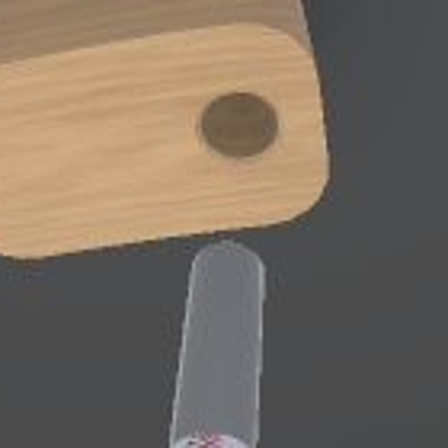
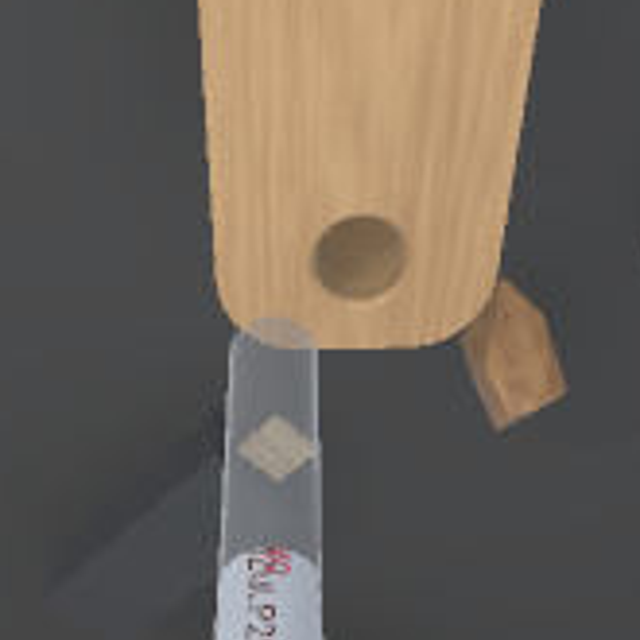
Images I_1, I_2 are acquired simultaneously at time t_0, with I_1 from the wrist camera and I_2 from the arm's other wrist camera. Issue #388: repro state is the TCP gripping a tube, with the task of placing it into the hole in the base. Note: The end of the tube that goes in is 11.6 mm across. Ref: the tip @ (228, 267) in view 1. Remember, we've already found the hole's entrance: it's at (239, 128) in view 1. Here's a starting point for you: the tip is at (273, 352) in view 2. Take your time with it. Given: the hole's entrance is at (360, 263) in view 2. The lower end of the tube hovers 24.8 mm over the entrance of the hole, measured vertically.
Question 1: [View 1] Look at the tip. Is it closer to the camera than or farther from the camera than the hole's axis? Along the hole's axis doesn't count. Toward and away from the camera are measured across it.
farther
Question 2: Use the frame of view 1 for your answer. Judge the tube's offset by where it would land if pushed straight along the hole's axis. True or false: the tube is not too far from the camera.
False
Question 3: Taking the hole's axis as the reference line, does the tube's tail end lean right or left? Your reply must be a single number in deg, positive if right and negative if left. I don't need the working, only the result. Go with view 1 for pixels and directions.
-4
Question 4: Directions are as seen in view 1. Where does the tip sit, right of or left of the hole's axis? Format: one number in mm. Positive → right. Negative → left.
-3
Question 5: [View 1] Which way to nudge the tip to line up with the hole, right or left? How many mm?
right, 3 mm
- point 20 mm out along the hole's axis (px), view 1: (243, 186)
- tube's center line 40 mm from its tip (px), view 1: (213, 443)
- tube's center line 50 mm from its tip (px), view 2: (269, 628)
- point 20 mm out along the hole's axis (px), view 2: (363, 354)
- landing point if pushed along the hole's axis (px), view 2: (275, 237)
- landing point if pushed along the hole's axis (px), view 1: (225, 189)
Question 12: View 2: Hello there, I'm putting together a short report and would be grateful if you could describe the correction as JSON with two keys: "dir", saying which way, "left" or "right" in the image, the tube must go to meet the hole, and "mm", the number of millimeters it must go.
{"dir": "right", "mm": 12}
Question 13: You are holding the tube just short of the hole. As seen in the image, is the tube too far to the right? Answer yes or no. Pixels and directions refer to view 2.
No
